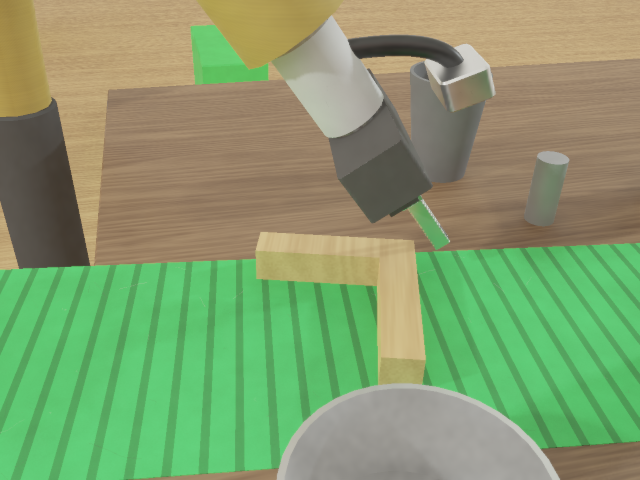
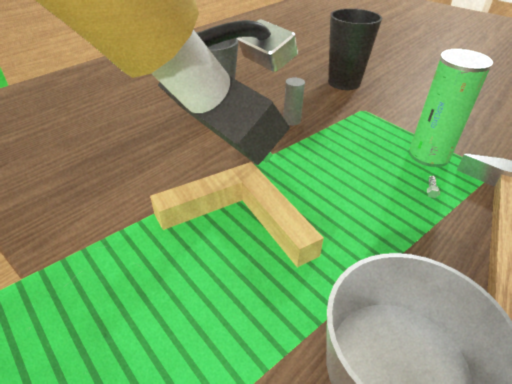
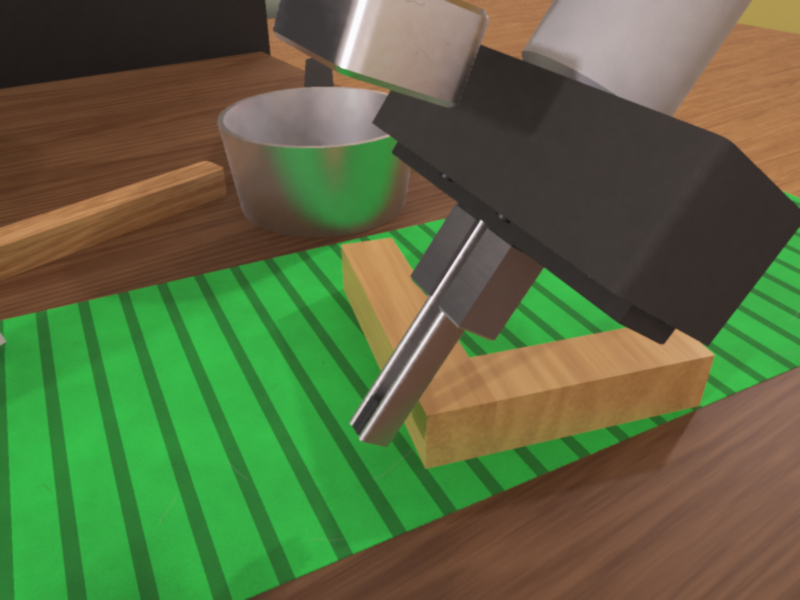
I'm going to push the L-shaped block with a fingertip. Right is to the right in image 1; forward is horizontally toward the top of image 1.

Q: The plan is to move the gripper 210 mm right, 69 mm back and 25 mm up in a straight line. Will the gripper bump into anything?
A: Yes
